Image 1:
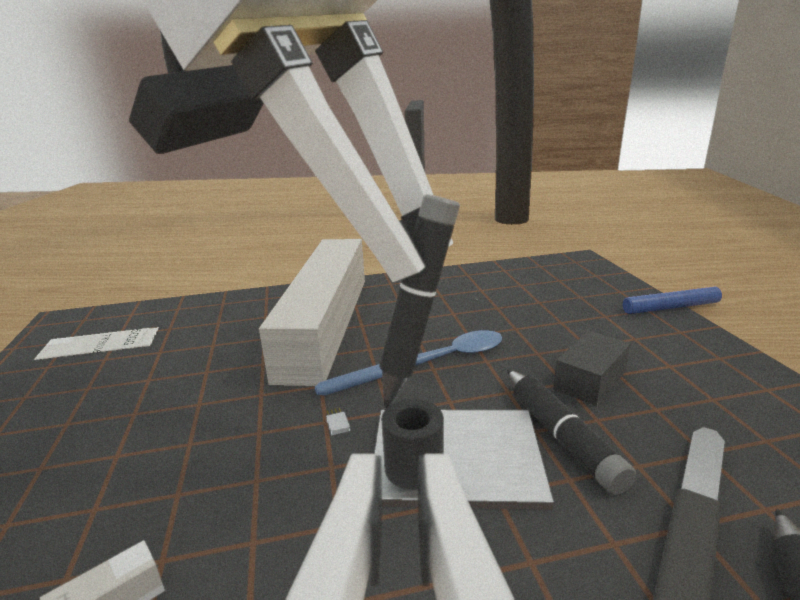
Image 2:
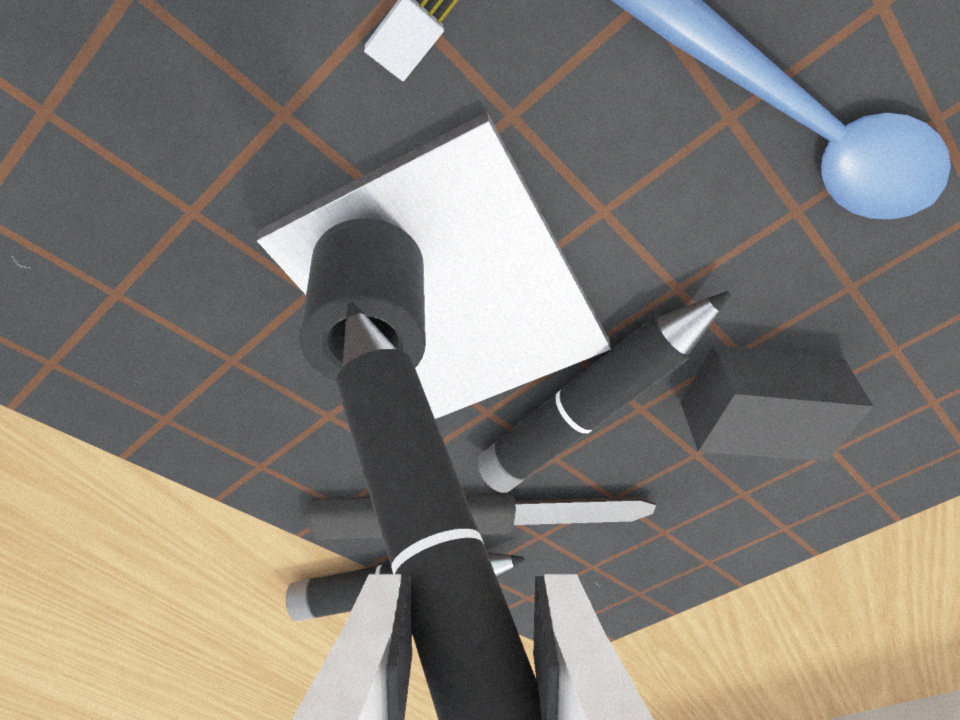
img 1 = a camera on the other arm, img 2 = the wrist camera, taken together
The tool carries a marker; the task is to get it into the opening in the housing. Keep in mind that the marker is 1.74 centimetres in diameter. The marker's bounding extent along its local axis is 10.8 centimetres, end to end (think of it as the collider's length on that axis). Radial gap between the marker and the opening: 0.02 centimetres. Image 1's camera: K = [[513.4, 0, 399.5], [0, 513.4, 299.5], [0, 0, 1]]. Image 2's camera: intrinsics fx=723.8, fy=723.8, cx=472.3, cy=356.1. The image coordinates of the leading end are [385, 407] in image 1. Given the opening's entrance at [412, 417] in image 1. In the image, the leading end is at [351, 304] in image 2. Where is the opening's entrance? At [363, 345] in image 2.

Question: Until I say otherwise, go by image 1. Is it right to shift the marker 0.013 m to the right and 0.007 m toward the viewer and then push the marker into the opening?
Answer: No. Swing the marker's rear end 17° to the left and 9° toward the viewer, pivoting on its leading end. Then make that move, and push it straight in.
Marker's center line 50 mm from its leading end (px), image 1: [410, 316]
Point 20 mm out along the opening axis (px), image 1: [411, 383]
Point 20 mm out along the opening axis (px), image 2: [359, 405]
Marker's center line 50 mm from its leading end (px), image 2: [414, 488]
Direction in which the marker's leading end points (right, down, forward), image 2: [-0.34, -0.76, 0.55]
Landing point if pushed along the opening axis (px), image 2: [351, 300]
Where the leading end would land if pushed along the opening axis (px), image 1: [386, 409]
